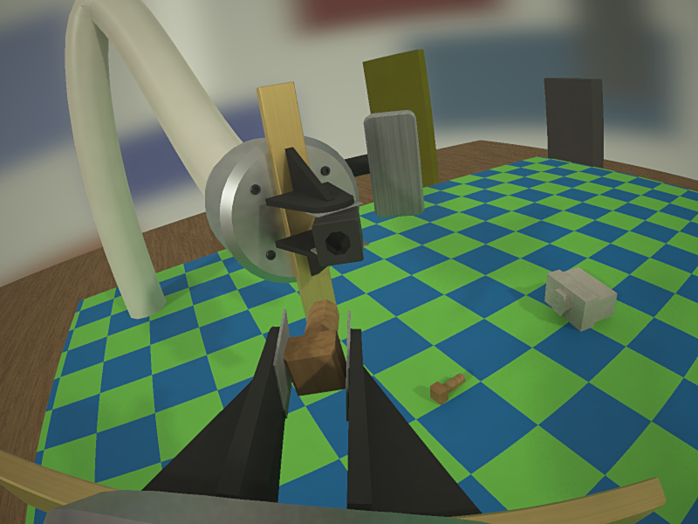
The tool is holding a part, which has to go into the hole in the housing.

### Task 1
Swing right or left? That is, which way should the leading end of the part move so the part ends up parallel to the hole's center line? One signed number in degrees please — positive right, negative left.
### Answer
0
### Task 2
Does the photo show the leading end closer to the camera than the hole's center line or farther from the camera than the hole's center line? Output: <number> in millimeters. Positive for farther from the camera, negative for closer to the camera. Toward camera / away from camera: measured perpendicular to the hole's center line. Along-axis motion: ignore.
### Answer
5
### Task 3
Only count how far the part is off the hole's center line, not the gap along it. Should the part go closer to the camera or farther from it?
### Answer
Closer
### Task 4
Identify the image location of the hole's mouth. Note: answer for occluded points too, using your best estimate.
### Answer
(337, 243)
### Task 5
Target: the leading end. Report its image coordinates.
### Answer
(324, 312)
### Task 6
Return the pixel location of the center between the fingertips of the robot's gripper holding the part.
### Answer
(318, 341)
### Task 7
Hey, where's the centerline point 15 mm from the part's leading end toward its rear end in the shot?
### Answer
(319, 343)
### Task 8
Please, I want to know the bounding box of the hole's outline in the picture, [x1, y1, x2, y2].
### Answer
[325, 231, 350, 255]
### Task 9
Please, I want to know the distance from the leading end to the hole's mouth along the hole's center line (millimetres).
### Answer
42
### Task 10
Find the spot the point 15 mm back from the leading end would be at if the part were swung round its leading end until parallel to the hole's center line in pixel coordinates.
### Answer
(319, 343)
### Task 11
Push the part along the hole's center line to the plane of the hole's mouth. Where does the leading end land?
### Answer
(333, 255)
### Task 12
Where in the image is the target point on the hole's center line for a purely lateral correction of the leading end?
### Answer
(330, 296)
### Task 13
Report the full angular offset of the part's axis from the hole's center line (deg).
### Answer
0
